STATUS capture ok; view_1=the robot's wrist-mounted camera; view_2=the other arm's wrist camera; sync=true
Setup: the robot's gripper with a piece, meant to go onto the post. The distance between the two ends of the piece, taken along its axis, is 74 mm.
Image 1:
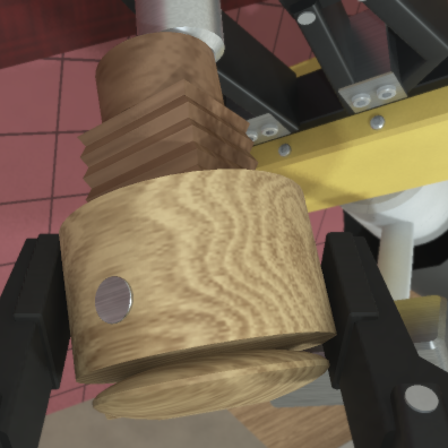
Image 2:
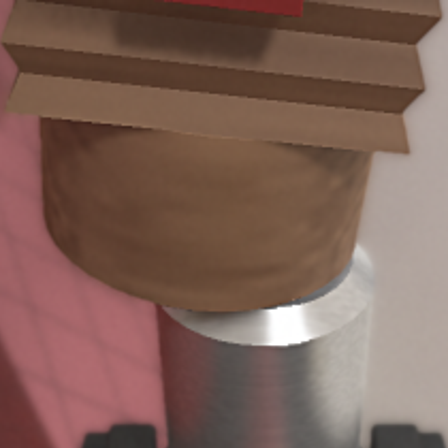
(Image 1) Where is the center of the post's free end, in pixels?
(182, 60)
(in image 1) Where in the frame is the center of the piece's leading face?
(155, 70)
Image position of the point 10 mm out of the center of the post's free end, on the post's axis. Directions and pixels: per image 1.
(185, 103)
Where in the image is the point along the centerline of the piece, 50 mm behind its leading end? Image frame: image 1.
(194, 290)
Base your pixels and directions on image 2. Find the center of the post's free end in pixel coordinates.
(263, 254)
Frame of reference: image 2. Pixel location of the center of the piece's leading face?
(201, 217)
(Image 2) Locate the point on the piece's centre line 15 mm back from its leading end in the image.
(216, 41)
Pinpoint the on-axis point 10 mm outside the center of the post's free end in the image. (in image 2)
(263, 144)
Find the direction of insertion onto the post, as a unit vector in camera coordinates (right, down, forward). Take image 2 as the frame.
[0.00, 0.67, 0.74]
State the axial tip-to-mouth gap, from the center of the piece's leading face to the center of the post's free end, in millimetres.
2 mm
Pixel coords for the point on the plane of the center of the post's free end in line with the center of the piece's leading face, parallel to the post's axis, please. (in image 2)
(202, 233)
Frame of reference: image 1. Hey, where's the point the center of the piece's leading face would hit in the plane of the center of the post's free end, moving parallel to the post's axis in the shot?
(154, 63)
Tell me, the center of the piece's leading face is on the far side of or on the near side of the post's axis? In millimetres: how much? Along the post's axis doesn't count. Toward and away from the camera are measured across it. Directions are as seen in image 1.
0 mm
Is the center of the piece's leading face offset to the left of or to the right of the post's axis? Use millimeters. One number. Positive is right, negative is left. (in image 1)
-6
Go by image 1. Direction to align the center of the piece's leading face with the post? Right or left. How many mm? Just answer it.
right, 6 mm
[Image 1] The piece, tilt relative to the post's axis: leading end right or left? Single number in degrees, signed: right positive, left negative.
-5
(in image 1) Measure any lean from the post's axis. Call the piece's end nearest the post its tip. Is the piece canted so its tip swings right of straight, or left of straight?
Left
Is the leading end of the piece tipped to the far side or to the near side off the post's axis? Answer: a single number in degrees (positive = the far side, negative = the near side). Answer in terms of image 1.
4
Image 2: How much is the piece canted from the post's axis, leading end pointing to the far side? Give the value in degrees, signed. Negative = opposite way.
0
